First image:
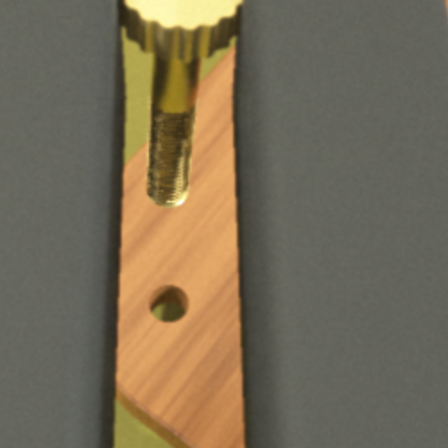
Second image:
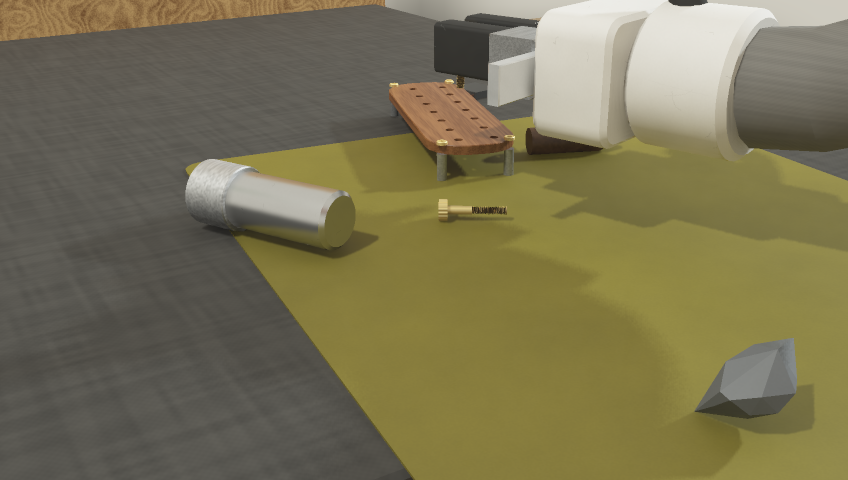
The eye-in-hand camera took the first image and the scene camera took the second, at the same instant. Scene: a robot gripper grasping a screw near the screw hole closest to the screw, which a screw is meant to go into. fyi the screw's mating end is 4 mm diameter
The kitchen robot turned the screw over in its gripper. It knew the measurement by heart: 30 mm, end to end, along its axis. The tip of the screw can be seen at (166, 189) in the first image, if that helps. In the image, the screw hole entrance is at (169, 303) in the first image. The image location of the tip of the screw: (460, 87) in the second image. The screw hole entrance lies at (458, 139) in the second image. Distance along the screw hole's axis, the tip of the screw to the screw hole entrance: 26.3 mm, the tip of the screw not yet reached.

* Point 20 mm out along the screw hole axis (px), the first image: (167, 214)
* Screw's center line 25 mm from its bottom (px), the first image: (180, 19)
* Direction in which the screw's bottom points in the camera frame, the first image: [-0.05, 0.63, 0.77]
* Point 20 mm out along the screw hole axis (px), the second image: (458, 100)
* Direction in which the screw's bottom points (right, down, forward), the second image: [-0.02, 0.94, 0.35]
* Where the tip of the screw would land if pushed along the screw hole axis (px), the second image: (459, 140)
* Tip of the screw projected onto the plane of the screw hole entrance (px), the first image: (168, 311)
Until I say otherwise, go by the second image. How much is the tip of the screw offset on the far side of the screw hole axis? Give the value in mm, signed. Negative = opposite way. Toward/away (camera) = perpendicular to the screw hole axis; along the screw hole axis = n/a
-0.6
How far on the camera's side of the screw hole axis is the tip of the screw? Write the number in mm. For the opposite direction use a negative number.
0.6
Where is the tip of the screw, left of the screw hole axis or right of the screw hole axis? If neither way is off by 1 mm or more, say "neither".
neither
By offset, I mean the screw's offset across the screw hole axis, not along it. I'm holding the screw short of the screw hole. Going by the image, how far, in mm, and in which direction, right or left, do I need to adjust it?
0.7 mm, left
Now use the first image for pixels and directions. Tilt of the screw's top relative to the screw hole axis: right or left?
Right
